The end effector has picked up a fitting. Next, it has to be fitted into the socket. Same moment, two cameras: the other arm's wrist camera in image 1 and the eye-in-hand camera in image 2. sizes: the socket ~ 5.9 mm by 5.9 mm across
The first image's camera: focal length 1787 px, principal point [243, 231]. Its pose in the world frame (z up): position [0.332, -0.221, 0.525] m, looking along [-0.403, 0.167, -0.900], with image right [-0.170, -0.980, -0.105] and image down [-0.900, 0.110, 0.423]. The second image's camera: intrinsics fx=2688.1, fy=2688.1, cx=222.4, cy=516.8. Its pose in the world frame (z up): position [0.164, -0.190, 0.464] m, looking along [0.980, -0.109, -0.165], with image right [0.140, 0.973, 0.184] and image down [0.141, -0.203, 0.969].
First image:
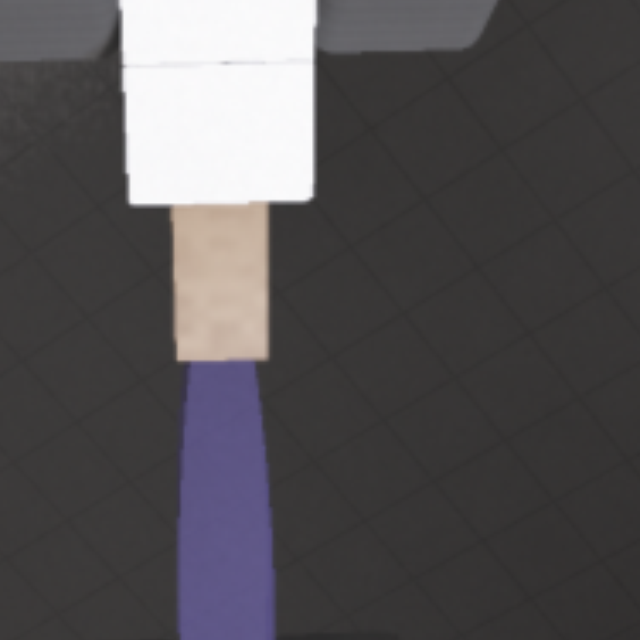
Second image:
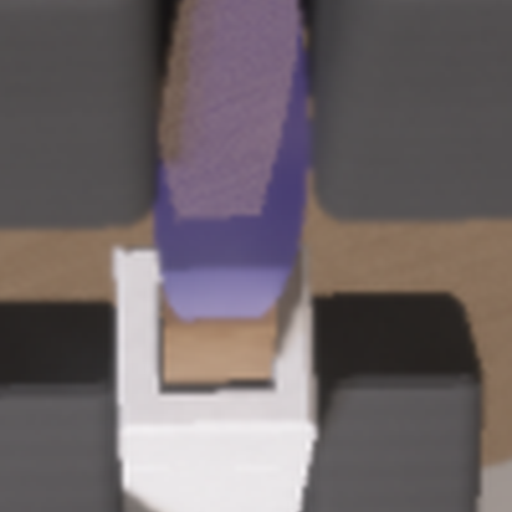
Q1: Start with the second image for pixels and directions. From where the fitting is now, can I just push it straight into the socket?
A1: Yes. It's lined up and straight, so push it straight in.
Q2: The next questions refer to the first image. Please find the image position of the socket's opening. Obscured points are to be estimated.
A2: [217, 167]
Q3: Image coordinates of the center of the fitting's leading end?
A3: [217, 182]
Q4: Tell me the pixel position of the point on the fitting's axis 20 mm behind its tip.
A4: [222, 475]
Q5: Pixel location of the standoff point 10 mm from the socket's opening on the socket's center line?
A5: [220, 321]
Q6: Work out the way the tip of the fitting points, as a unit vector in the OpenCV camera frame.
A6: [-0.01, -0.89, -0.46]
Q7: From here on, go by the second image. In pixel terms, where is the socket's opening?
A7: [215, 336]
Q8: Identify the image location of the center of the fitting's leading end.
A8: [215, 330]
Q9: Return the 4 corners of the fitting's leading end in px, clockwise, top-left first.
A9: [161, 281], [266, 279], [269, 380], [164, 382]
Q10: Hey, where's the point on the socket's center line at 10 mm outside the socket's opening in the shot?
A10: [218, 277]
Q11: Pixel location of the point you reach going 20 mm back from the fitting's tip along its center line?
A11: [222, 201]
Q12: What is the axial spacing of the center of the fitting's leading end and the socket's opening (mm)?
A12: 1
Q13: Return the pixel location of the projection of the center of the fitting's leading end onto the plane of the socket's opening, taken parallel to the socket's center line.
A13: [215, 336]
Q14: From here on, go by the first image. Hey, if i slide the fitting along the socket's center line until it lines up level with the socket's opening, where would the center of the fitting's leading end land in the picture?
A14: [217, 167]
